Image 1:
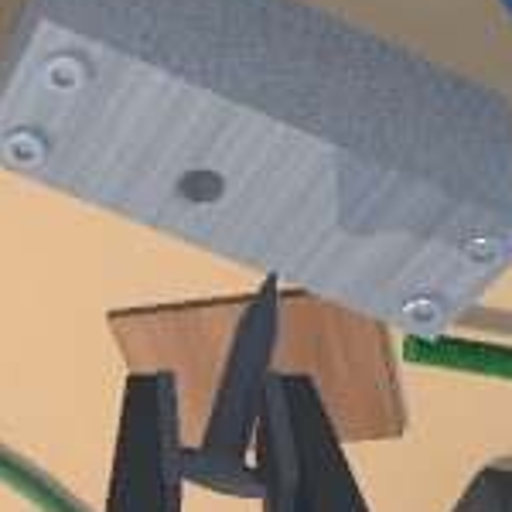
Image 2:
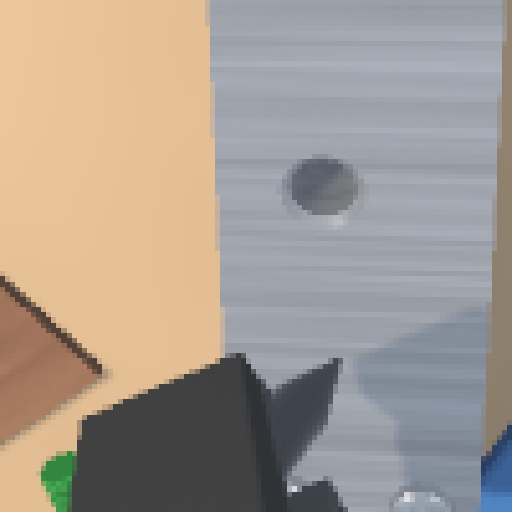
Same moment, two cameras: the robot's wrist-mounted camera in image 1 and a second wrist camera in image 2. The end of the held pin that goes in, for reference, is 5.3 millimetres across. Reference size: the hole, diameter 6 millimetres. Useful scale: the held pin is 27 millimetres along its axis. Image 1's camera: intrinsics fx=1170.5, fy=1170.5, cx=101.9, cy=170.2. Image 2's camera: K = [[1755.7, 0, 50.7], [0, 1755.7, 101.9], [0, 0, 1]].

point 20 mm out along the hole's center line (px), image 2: [308, 331]
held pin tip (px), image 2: [337, 361]
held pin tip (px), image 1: [273, 273]
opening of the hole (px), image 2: [323, 193]
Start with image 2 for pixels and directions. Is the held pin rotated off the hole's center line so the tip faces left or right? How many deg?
right, 22°
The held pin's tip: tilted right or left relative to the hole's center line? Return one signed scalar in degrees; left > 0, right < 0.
-22
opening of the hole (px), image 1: [202, 190]
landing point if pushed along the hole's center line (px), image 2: [344, 279]
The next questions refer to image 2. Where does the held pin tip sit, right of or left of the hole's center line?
right
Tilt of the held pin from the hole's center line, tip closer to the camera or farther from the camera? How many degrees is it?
farther, 2°
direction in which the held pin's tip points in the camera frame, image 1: [0.31, -0.82, 0.48]
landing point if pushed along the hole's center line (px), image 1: [273, 208]
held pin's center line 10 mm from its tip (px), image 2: [286, 424]
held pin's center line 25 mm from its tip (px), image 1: [220, 463]
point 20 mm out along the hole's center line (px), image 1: [195, 303]
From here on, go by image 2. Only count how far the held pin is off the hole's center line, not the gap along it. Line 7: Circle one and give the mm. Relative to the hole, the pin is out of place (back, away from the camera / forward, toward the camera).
Back, away from the camera, 9.3 mm
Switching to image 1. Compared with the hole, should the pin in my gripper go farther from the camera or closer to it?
It should go closer to the camera.
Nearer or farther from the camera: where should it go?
nearer
